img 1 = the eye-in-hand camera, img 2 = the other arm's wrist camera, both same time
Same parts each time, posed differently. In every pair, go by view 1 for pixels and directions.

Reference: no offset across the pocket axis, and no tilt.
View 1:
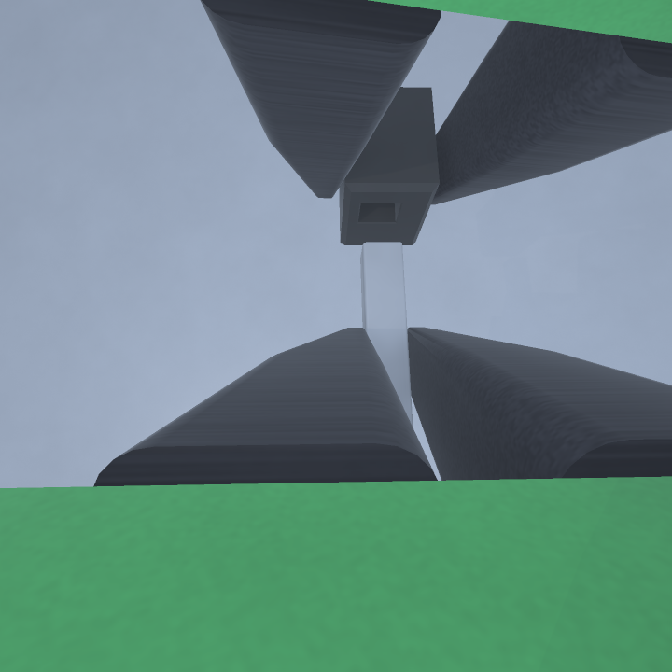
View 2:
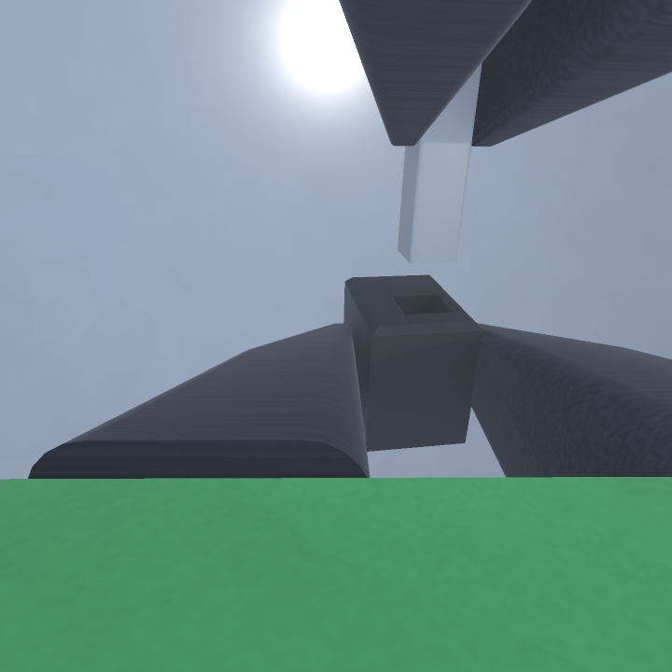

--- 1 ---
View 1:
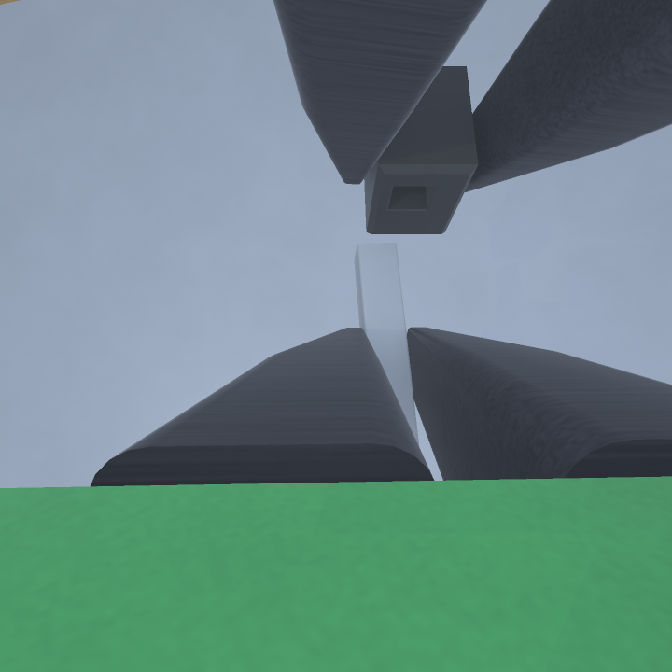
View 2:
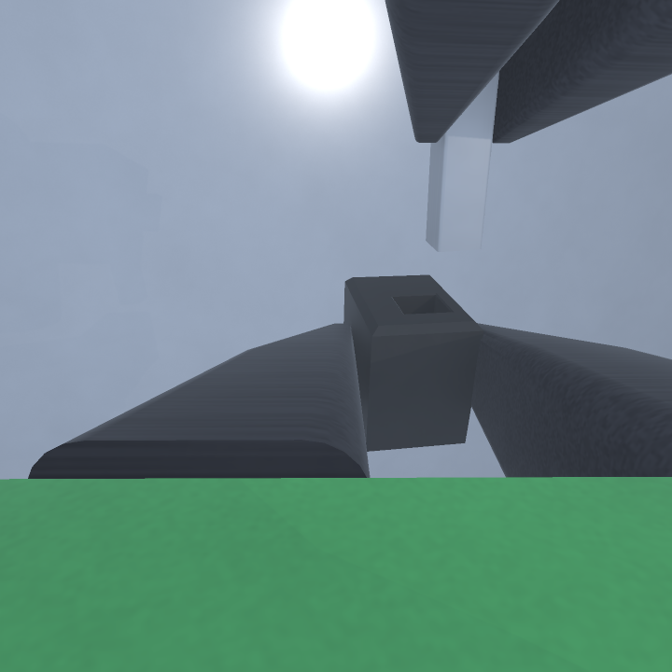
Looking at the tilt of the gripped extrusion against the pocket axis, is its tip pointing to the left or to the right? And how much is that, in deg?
2.8° left
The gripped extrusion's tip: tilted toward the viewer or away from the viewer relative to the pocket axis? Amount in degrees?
0.5° toward
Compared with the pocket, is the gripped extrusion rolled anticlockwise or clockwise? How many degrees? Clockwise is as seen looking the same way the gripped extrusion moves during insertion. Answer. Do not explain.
1.9° clockwise
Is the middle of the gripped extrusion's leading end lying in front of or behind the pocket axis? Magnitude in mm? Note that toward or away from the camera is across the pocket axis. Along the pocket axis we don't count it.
6.3 mm behind
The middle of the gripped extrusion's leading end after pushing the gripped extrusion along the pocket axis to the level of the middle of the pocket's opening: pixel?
[372, 215]
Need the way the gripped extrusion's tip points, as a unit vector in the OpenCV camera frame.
[-0.07, -0.96, 0.29]

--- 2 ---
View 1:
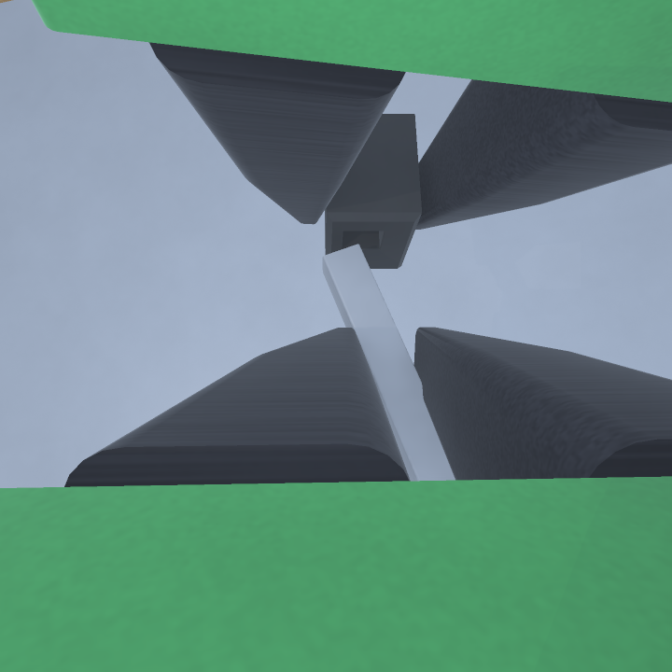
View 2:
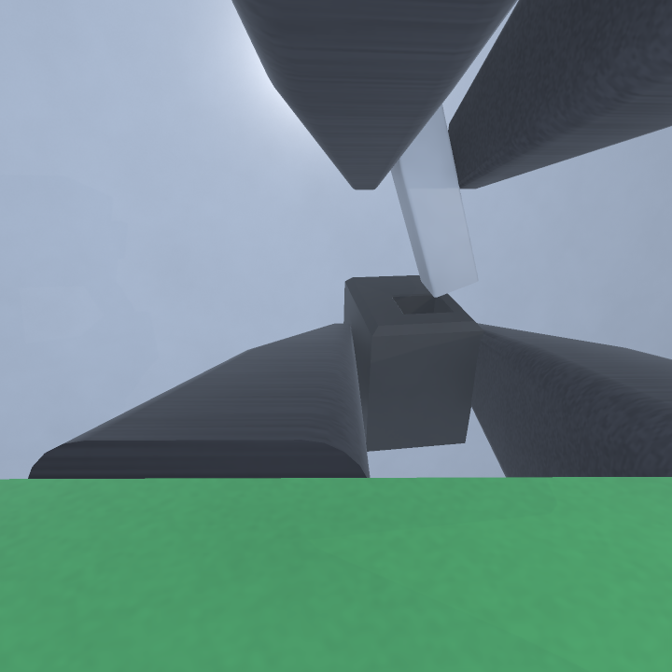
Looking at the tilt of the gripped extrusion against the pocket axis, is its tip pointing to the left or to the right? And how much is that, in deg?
20.6° left
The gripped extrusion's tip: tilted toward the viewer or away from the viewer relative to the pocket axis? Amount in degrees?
0.9° away
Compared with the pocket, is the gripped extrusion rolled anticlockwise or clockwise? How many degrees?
0.0°
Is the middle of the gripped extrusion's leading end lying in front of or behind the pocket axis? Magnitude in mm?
0.3 mm in front
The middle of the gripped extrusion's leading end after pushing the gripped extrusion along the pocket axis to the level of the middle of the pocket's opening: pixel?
[340, 241]
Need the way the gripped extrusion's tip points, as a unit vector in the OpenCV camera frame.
[-0.37, -0.89, 0.28]
